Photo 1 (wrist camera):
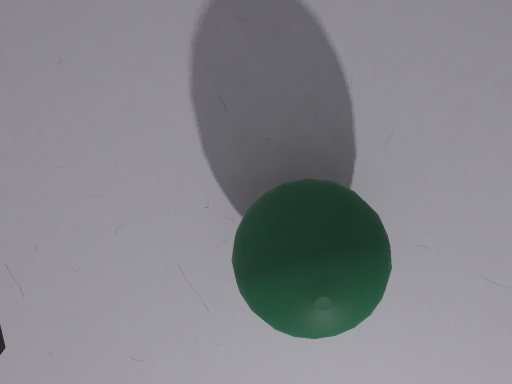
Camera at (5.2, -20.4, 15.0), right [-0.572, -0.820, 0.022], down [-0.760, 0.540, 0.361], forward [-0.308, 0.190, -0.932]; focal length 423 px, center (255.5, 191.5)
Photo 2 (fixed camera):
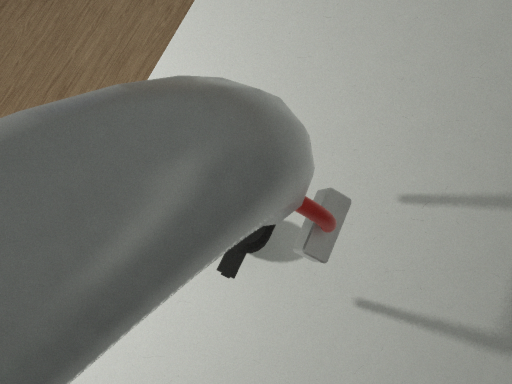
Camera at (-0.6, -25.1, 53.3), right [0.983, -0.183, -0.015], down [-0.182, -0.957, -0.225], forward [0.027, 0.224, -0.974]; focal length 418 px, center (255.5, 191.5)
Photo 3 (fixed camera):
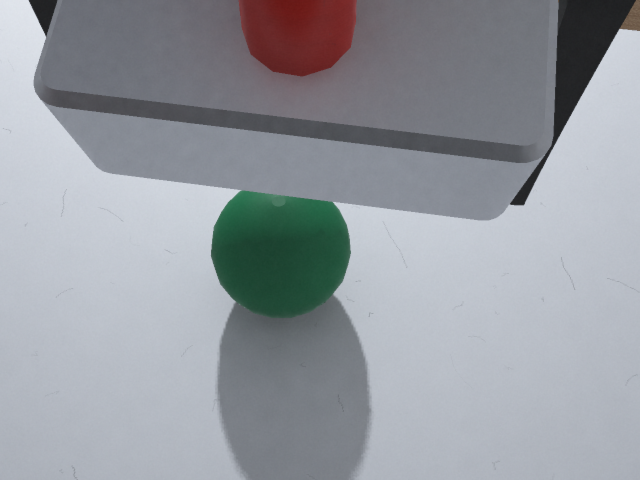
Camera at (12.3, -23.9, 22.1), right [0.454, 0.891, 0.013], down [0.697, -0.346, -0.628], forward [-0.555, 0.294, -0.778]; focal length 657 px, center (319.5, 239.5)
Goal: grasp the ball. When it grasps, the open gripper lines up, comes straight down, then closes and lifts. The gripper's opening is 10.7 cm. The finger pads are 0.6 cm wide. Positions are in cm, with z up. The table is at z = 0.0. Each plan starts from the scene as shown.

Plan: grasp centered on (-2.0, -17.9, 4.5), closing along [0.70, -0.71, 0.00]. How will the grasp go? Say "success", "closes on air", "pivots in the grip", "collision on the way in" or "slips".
slips

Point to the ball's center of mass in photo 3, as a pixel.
(281, 248)

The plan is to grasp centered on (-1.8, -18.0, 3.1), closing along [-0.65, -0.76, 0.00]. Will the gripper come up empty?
No.

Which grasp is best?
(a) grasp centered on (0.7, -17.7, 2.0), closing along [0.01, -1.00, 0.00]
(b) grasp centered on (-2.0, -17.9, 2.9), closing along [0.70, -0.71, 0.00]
(b)

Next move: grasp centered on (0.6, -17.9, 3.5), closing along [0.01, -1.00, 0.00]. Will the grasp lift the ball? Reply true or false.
false

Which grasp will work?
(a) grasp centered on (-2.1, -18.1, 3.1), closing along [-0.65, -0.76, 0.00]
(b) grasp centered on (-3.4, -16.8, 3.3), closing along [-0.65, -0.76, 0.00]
(a)
